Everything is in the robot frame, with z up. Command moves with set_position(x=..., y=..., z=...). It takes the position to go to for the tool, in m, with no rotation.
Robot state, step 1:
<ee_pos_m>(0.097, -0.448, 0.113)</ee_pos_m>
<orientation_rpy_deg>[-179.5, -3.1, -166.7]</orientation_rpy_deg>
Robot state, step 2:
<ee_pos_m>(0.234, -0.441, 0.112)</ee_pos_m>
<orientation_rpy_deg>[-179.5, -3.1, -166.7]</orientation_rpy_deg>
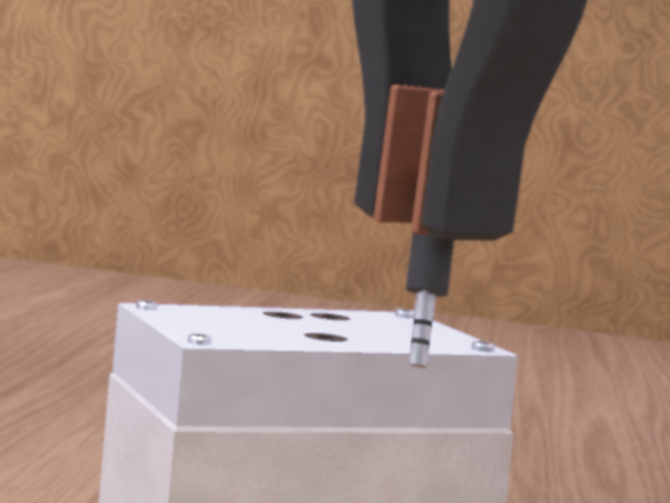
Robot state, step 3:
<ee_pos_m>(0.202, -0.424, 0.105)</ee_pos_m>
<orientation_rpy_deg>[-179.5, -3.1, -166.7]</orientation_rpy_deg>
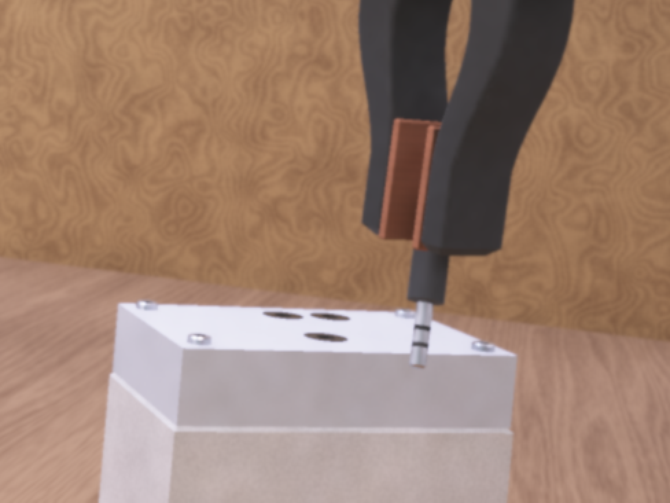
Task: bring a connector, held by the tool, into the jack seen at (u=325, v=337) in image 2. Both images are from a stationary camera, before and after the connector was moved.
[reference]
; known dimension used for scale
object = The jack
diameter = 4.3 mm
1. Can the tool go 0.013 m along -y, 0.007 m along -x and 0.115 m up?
set_position(x=0.195, y=-0.437, z=0.220)
